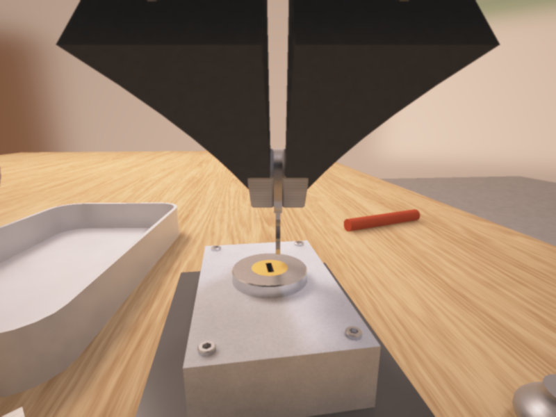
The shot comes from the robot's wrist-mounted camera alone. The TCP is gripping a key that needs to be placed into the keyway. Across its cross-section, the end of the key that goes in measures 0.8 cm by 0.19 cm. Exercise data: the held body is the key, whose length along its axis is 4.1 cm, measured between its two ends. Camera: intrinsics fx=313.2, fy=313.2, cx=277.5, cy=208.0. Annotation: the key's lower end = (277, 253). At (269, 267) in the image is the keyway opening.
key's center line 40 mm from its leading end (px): (277, 151)
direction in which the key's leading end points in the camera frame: [0.00, 0.97, 0.26]
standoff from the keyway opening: 3.8 mm
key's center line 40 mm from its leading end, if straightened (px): (277, 151)
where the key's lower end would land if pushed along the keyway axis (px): (277, 262)
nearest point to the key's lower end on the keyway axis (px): (269, 258)
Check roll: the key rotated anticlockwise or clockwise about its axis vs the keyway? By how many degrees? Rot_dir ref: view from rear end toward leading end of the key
clockwise, 9°
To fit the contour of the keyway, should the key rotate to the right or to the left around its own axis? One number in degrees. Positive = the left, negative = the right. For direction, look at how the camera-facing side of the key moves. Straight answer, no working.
-9
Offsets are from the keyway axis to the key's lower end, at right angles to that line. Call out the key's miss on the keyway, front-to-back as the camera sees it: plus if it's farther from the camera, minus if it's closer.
+4.9 mm
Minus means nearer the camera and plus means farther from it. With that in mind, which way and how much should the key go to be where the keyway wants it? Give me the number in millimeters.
-4.9 mm
